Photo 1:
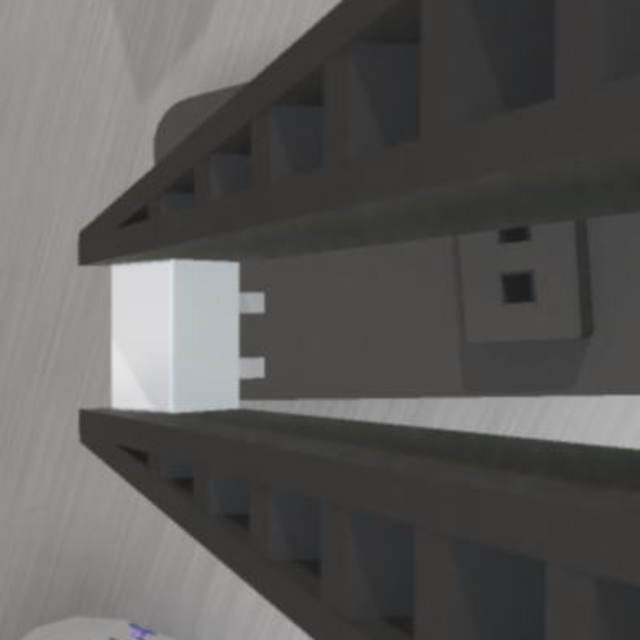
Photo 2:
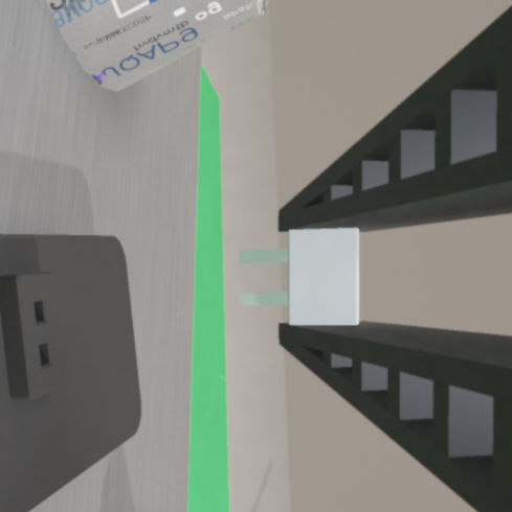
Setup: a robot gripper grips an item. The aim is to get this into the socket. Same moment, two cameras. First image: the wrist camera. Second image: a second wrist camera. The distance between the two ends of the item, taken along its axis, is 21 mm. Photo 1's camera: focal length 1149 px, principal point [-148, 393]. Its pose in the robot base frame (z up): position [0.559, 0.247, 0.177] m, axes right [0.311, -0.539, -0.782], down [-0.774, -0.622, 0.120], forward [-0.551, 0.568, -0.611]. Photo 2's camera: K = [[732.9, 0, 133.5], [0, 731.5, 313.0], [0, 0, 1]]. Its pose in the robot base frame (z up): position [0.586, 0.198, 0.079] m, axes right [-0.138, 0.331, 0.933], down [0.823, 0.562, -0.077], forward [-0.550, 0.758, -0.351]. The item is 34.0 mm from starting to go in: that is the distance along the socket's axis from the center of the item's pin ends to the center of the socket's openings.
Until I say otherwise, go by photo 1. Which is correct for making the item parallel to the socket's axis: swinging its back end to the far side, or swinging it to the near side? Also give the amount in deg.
near side, 3°

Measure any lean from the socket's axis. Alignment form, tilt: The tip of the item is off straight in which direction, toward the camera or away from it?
The tip is off straight by 3° toward the camera.

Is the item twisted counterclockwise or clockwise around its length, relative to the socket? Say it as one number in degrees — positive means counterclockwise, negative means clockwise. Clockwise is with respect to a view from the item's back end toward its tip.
-2

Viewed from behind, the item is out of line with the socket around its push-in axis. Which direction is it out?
Clockwise

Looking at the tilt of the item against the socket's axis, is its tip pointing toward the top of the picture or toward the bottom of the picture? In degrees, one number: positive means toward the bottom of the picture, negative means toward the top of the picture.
5

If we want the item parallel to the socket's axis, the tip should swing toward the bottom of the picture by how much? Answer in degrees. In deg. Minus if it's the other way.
-5

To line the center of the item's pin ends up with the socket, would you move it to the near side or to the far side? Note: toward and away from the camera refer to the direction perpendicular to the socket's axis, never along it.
near side

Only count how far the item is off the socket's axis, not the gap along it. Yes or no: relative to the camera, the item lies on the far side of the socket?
Yes
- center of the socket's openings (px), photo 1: [514, 258]
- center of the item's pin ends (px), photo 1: [256, 335]
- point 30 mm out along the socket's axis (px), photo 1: [401, 271]
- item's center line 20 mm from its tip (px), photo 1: [147, 336]
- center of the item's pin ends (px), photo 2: [240, 278]
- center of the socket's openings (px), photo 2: [43, 332]
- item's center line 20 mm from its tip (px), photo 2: [350, 276]
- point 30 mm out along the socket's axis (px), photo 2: [200, 320]
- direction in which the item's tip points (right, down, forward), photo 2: [-0.96, 0.00, 0.29]
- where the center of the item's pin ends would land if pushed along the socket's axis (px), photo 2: [77, 293]
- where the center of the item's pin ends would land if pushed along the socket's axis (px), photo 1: [391, 314]

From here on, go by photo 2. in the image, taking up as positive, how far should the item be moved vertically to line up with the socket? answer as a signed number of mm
-7 mm

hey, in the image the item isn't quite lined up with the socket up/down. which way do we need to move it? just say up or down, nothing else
down

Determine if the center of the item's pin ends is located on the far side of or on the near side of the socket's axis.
far side
